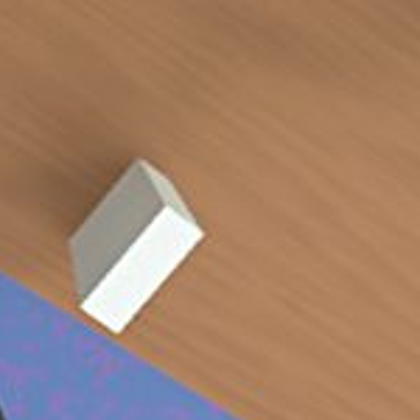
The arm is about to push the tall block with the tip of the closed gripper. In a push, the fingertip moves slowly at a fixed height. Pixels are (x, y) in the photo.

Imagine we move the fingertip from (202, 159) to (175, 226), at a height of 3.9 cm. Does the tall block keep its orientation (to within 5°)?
No.
